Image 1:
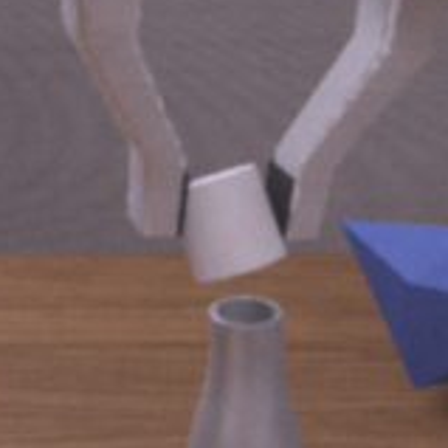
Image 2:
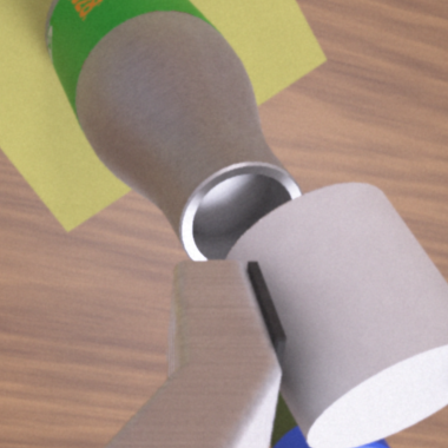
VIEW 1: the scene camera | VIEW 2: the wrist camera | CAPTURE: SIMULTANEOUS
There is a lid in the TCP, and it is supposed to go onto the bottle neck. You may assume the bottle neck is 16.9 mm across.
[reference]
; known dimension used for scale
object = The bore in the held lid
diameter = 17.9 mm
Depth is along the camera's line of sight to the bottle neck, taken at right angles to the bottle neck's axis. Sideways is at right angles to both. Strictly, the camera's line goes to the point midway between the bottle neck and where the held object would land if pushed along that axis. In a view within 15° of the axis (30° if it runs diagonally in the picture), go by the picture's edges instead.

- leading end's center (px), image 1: (241, 268)
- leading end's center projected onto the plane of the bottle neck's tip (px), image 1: (241, 319)
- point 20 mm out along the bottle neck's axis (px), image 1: (246, 231)
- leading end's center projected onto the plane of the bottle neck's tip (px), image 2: (265, 193)
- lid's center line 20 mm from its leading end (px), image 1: (213, 185)
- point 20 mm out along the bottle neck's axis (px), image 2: (299, 306)
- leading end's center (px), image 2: (302, 242)
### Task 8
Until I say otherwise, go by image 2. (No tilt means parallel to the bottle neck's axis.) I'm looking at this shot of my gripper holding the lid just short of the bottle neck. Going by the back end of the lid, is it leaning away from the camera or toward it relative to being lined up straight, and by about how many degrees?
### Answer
Away from the camera, 25°
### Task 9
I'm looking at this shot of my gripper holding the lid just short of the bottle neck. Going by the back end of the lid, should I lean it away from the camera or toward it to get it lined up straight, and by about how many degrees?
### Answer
Toward the camera, 25°
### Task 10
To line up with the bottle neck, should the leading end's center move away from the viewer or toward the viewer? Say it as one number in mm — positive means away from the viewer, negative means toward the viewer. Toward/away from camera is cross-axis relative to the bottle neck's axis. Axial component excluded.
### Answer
1.7
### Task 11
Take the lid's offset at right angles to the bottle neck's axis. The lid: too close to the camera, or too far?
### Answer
Too close
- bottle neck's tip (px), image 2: (243, 221)
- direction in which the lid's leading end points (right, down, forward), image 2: [-0.32, -0.78, 0.54]
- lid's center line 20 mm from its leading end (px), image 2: (391, 386)
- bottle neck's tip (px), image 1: (246, 310)
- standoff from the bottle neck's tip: 12.7 mm
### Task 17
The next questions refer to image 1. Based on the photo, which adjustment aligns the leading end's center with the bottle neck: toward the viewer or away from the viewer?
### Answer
away
